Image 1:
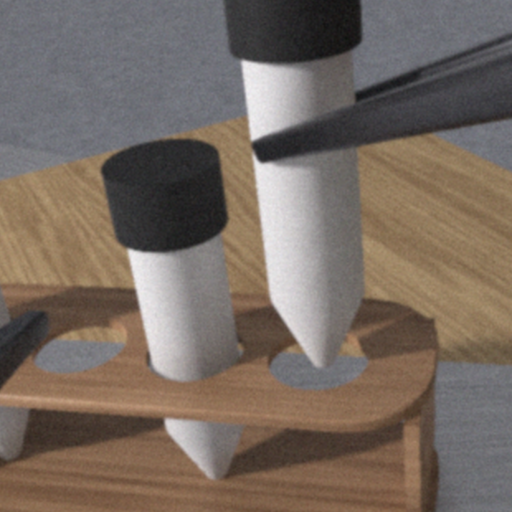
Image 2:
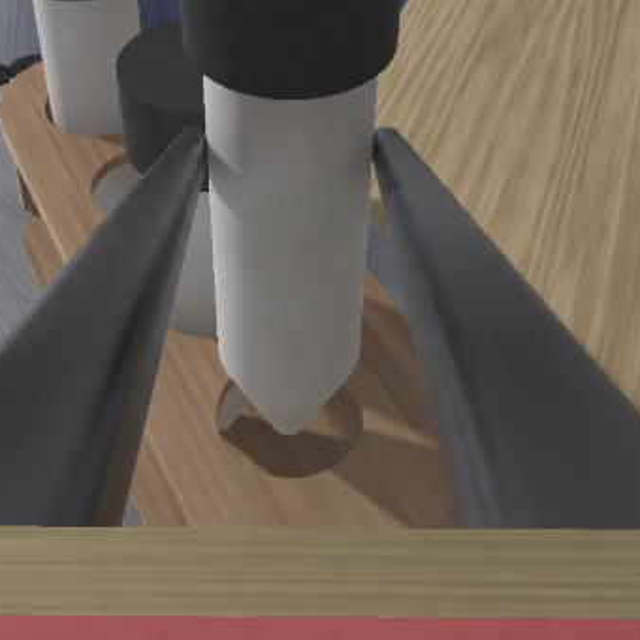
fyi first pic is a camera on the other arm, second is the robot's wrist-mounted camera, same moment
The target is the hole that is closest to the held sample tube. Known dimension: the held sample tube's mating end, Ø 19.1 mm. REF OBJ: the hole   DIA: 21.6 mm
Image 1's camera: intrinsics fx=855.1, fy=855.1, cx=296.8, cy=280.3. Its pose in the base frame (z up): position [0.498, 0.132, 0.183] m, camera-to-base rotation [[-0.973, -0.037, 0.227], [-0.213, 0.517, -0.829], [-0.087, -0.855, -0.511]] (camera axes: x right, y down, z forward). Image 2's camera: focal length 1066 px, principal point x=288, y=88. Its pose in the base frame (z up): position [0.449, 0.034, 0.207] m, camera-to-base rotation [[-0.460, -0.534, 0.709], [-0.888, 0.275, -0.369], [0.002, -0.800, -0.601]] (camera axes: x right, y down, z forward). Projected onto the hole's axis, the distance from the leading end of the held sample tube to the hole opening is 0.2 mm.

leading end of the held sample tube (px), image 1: x=323, y=360
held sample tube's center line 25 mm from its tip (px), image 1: x=314, y=257
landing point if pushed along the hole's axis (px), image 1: x=323, y=361
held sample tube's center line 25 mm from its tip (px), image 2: x=289, y=303
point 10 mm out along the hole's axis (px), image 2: x=290, y=368
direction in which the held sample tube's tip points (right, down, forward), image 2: [0.00, 0.80, 0.60]
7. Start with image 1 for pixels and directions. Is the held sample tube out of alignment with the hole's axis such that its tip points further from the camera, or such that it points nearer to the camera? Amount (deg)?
0°
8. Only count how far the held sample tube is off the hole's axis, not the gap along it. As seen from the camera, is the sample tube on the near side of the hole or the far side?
near
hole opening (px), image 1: x=318, y=358
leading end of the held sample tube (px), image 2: x=289, y=421
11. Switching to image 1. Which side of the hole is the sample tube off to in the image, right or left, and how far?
Right, 1.1 mm
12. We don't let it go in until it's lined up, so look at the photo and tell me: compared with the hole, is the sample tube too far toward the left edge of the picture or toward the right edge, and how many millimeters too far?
Toward the right edge, 1.1 mm
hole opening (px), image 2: x=289, y=412
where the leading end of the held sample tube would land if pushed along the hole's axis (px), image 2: x=289, y=421
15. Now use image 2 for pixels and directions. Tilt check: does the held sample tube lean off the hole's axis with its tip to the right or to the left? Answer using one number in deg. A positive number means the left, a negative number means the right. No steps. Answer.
0
